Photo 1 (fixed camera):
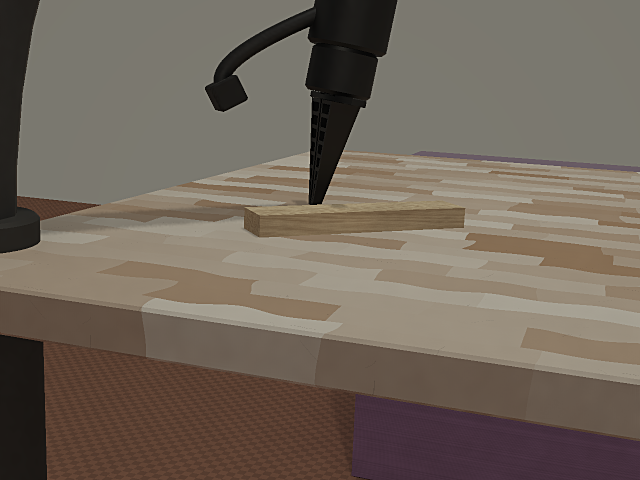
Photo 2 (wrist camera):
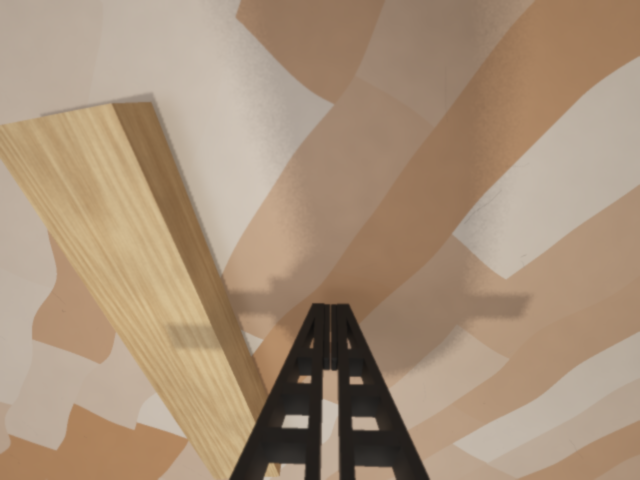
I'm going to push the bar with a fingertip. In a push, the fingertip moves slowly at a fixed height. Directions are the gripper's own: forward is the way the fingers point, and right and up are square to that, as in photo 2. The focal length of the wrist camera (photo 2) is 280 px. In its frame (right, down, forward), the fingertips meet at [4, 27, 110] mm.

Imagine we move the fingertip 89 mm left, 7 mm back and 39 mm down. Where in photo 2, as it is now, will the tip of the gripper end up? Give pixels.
[141, 372]

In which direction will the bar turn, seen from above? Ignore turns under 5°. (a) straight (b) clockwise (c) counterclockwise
b
